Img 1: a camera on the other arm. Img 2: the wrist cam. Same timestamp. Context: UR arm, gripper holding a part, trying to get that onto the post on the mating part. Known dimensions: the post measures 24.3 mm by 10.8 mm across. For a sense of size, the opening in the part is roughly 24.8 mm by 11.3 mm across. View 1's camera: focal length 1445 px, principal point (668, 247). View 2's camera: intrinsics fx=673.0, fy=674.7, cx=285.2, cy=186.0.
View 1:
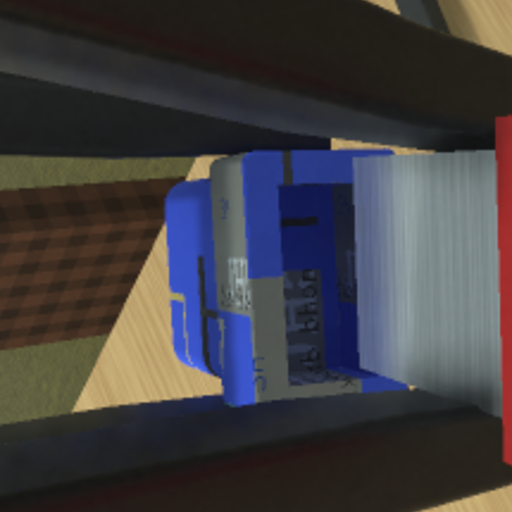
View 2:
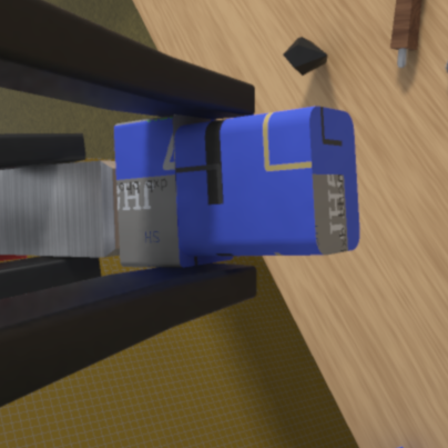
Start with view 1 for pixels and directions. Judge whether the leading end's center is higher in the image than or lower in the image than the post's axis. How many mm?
4.1 mm lower
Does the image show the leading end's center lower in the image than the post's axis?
Yes
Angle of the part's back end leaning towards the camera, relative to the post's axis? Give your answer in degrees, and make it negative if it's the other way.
0
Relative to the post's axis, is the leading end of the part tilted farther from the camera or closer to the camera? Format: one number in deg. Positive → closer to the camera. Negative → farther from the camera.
0
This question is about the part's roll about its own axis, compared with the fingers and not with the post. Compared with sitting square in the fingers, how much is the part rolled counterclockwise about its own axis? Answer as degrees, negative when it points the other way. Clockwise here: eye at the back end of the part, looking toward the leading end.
0
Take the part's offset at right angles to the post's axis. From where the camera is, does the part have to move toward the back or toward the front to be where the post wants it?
back
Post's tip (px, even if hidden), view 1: (395, 259)
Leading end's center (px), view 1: (328, 282)
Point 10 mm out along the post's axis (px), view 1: (368, 256)
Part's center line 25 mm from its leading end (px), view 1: (276, 276)
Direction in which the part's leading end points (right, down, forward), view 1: [0.49, 0.01, -0.87]
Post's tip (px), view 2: (123, 207)
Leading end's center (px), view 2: (146, 194)
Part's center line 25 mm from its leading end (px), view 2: (229, 188)
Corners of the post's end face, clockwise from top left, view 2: (112, 168), (131, 168), (134, 246), (115, 248)
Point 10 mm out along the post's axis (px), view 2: (152, 207)
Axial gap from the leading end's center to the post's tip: 12.4 mm
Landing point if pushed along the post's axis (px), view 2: (110, 196)
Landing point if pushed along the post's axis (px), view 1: (359, 288)
